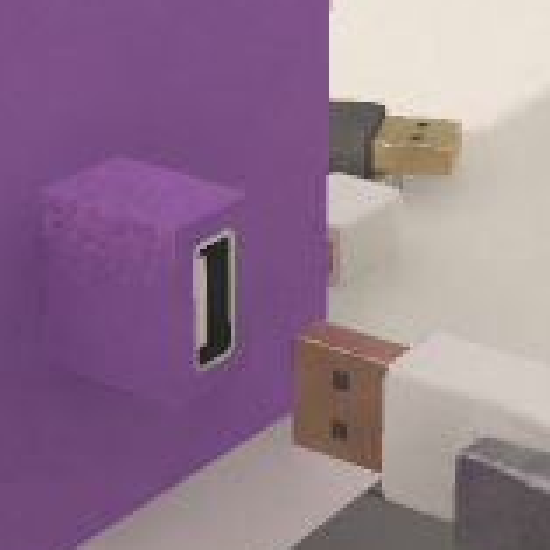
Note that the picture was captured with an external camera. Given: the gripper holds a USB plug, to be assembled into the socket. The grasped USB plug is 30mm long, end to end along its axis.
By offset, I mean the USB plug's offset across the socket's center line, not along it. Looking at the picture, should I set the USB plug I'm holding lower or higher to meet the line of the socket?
higher
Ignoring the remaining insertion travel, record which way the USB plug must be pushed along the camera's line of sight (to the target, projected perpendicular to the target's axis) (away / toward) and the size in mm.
Toward, 2.6 mm
